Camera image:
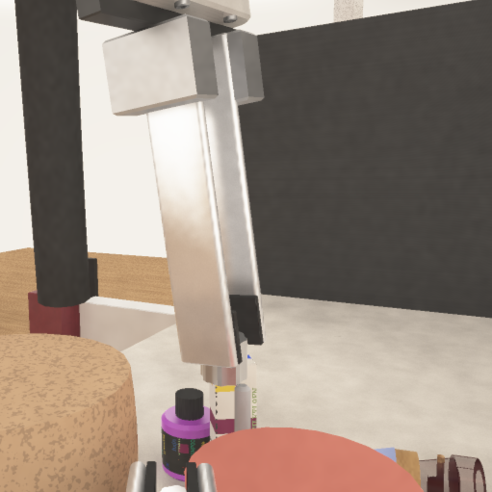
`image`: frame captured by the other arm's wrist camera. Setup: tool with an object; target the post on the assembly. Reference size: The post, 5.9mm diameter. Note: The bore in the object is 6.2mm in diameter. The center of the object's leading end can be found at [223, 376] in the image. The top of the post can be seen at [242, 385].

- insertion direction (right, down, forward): [0.02, 0.99, 0.11]
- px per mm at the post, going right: 2.8
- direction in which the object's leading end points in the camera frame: [0.04, 0.98, 0.19]

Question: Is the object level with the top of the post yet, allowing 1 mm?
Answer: yes
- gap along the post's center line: 0.8 mm
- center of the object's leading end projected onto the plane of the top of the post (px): [223, 378]
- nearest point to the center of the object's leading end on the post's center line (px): [242, 383]

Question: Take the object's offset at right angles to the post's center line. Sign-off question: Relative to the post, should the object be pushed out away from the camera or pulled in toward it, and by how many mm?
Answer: In toward the camera, 6.1 mm

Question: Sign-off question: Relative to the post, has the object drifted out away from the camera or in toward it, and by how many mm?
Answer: Out away from the camera, 6.1 mm

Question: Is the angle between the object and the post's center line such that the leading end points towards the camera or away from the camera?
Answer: away

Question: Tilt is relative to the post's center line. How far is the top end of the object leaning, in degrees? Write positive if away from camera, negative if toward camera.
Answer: -5°

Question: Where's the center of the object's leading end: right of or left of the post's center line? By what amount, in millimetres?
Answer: 6.9 mm left
